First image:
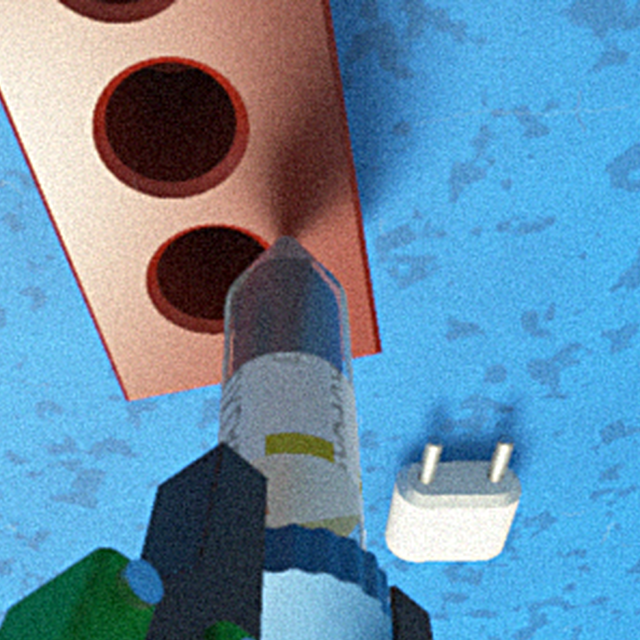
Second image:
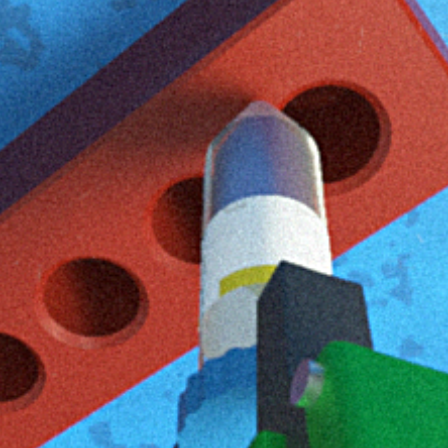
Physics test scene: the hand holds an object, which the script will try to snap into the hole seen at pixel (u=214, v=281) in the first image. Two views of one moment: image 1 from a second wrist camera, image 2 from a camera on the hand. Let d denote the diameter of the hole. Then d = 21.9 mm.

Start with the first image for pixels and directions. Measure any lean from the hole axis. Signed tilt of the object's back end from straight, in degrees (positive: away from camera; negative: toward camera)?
-5°
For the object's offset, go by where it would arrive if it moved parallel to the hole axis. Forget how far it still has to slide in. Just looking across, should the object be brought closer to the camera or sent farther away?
farther away
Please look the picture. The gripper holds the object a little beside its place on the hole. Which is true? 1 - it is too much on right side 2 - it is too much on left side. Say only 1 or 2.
1
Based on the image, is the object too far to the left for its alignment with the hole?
No
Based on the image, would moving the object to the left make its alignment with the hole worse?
No
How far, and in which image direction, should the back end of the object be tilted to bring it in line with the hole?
4° to the right
